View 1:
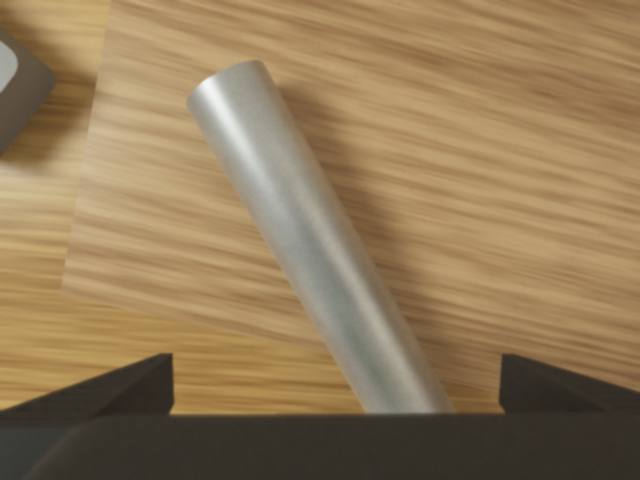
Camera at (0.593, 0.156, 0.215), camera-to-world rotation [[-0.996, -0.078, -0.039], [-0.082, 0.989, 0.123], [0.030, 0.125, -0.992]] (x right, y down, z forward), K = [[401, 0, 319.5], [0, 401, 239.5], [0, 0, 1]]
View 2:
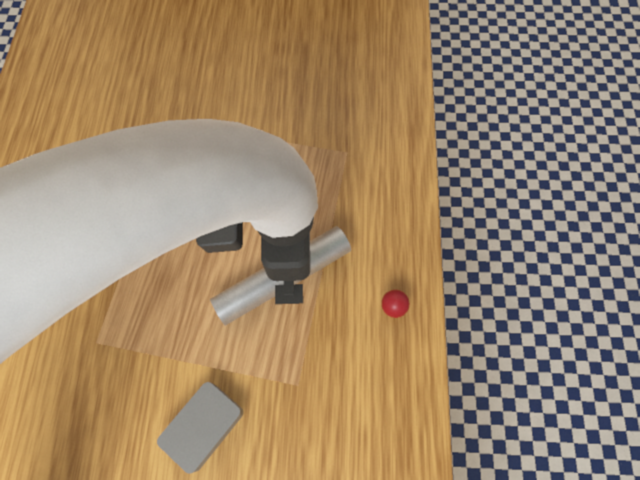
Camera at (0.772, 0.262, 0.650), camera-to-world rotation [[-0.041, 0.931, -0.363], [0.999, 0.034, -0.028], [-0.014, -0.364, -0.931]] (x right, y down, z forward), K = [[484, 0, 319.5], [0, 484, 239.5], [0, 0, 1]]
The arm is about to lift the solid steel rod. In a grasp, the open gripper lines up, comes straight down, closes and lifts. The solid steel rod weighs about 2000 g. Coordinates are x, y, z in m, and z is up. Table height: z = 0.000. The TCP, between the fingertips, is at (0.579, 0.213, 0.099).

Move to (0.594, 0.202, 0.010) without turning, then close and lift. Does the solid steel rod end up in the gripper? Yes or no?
No
